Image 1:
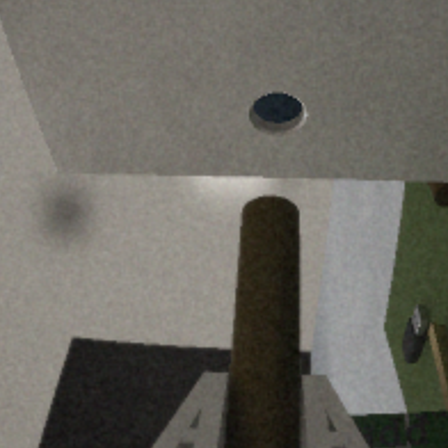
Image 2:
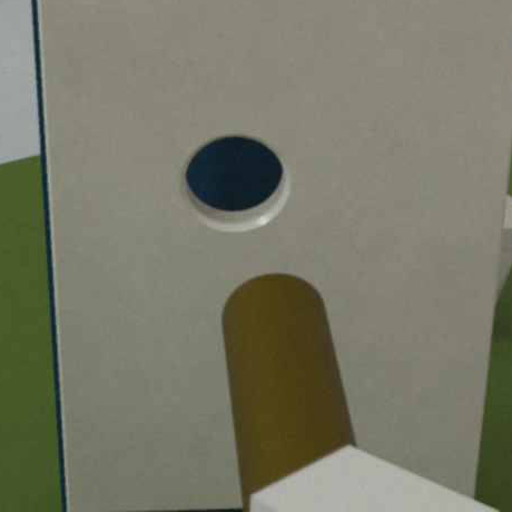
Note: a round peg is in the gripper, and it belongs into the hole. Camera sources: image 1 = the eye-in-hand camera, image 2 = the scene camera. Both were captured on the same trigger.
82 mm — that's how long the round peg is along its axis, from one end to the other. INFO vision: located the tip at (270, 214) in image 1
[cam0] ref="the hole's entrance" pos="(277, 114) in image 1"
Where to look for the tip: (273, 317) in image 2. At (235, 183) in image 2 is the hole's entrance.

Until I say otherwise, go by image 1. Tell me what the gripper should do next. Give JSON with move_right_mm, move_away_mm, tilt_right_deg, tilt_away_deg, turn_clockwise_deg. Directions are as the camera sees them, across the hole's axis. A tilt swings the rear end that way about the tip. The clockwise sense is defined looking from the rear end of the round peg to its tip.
{"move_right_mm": 1.3, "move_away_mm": 3.2, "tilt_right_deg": 0, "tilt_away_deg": 2, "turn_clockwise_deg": 0}
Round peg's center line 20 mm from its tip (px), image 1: (268, 300)
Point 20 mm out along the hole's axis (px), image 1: (277, 173)
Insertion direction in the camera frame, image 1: [0.04, -0.76, 0.65]
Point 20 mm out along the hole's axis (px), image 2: (240, 262)
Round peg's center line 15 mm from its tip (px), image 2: (287, 397)
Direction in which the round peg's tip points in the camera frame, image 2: [-0.12, -0.48, 0.87]
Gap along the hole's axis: 34 mm
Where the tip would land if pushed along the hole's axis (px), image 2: (258, 174)
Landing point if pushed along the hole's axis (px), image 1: (272, 105)

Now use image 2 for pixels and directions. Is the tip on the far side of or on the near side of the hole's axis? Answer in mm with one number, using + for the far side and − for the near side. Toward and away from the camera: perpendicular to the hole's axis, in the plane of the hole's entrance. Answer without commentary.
-1

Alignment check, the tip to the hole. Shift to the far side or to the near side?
Far side

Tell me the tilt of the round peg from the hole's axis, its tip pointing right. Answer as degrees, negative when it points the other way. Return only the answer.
-2

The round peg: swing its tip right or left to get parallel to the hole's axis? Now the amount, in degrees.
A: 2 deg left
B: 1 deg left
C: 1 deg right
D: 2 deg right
D
